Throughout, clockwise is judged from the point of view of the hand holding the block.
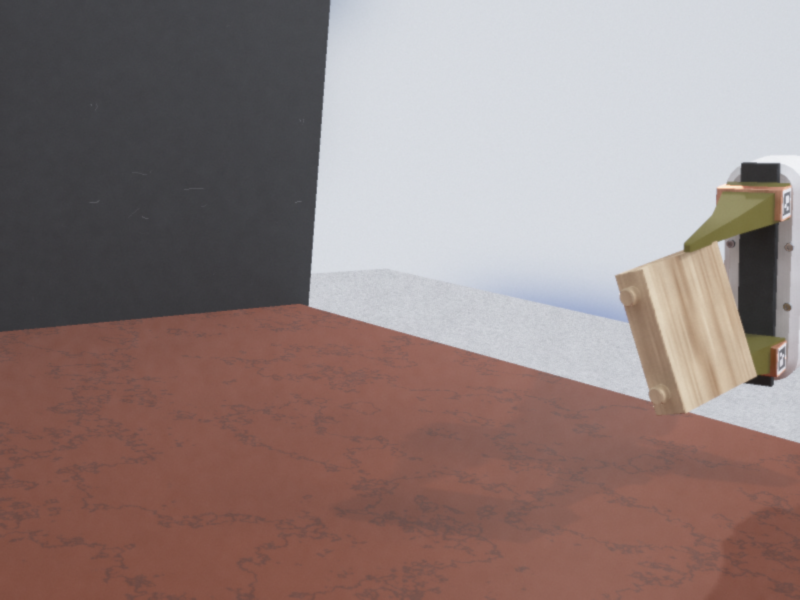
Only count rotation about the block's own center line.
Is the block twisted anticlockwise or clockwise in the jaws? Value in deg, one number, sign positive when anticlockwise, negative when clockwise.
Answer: -17
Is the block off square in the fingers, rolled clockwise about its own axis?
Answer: yes
